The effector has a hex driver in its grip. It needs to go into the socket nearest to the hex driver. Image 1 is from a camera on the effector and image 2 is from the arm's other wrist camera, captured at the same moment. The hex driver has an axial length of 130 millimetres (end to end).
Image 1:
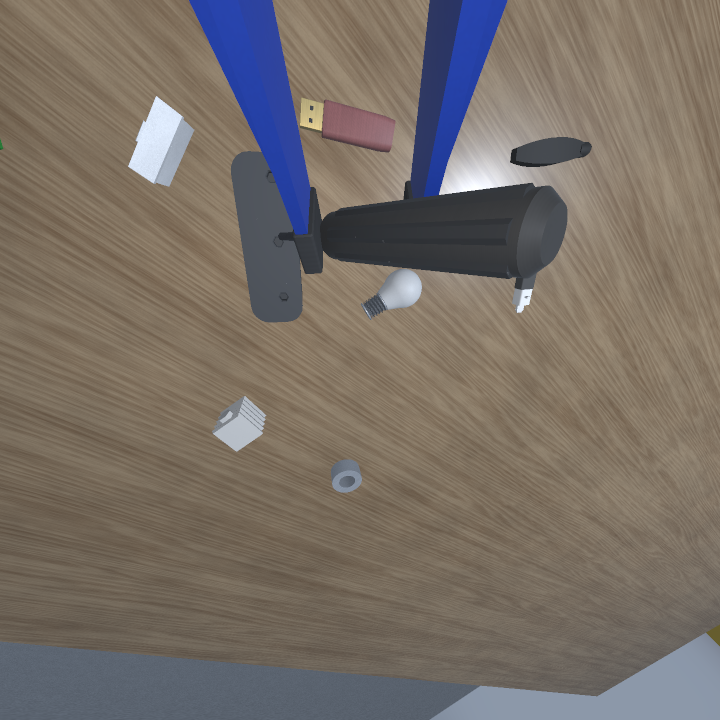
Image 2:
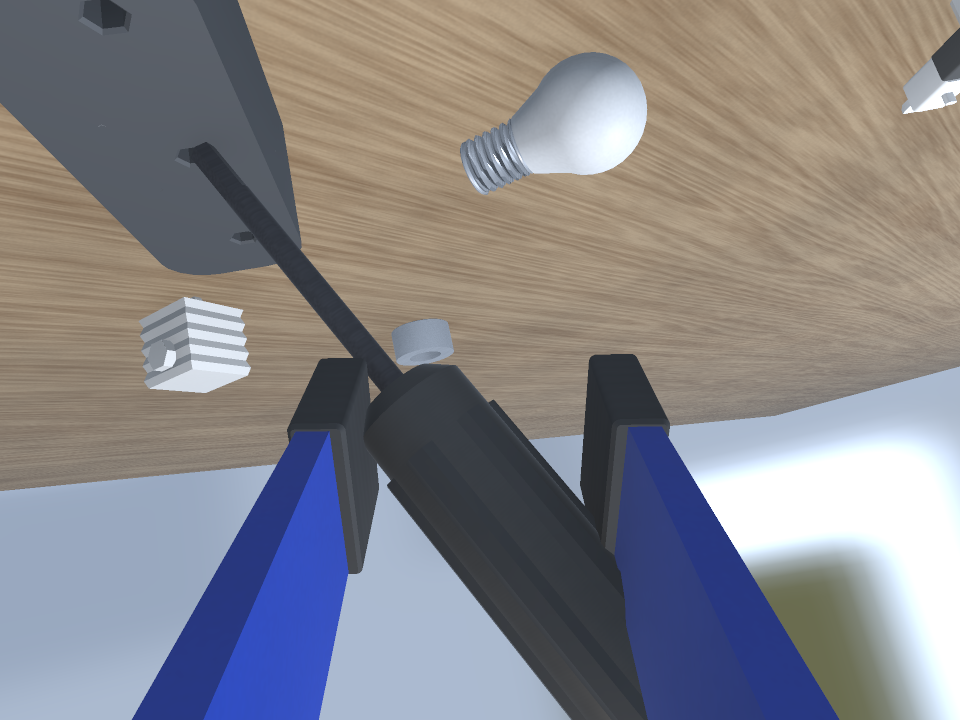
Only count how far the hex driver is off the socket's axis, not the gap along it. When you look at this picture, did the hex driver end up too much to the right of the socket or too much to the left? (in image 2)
right

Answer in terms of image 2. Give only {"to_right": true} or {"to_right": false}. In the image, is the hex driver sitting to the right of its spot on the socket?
{"to_right": true}

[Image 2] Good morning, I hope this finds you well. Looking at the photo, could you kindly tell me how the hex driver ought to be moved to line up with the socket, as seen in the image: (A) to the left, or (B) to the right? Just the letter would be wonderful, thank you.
A

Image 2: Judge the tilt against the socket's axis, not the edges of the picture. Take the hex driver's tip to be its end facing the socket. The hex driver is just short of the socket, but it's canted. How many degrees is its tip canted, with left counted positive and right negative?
+26°

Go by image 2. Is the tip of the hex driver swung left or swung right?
It's swung left.

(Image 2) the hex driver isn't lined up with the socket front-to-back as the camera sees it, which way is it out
forward, toward the camera

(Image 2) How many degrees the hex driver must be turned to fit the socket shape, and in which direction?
11° counterclockwise

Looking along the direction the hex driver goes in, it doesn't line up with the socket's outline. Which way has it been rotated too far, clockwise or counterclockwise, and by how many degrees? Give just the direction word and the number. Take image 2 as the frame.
clockwise 11

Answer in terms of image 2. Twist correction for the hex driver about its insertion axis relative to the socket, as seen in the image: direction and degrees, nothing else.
counterclockwise 11°
